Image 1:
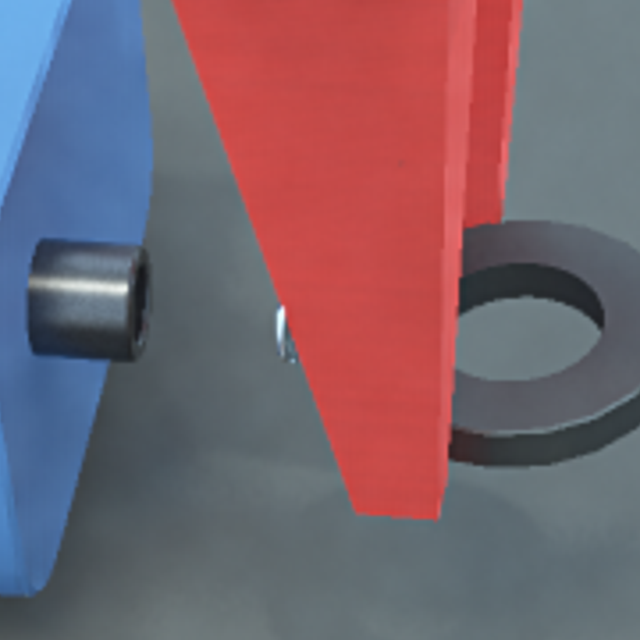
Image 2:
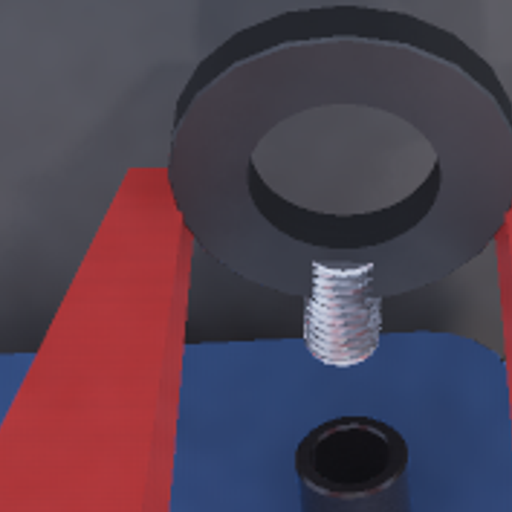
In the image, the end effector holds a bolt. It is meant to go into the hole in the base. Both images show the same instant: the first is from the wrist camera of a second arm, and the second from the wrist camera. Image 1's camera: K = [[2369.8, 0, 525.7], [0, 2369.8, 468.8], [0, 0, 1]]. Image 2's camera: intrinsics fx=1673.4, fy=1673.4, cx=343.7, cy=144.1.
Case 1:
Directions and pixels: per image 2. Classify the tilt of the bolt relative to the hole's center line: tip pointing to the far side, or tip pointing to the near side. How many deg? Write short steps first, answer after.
If it were straight, the bolt would be seen about 49° from end-on
It's seen about 43° from end-on
Its rear end leans 49 - 43 = 6° to the near side, so its tip points to the far side
Final answer: 6° to the far side
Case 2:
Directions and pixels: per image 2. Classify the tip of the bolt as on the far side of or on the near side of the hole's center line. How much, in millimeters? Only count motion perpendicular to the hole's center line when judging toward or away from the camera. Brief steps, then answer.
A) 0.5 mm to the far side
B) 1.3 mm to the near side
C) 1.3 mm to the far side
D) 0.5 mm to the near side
Image 2: tip at [341, 339], hole at [351, 453]
Image 1: tip at [285, 326], hole at [141, 304]
Let g be the gap along the axis, d the offset away from image 2's camera, and s the offset to the right in image 2
s ≈ 0.2 mm
In image 2 it looks 11.7 mm out along the axis: 0.71 g + 0.71 d = 11.7
In image 1 it looks 15.0 mm out along the axis: 0.98 g + 0.13 d - 0.12 s = 15.0
Solving: g = 15.2 mm, d = 1.3 mm
Final answer: C
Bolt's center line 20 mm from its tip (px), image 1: [475, 335]
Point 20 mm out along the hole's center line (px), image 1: [333, 317]
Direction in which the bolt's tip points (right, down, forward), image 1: [-0.99, -0.06, 0.15]
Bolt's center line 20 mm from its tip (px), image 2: [343, 196]
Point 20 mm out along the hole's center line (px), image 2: [337, 312]
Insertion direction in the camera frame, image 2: [0.07, 0.82, 0.57]
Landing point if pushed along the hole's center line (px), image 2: [351, 443]
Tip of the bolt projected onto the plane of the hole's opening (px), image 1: [142, 315]
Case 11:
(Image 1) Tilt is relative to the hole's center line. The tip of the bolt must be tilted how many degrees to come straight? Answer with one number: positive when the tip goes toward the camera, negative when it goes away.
+8°
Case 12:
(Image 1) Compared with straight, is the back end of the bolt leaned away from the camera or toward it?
Toward the camera
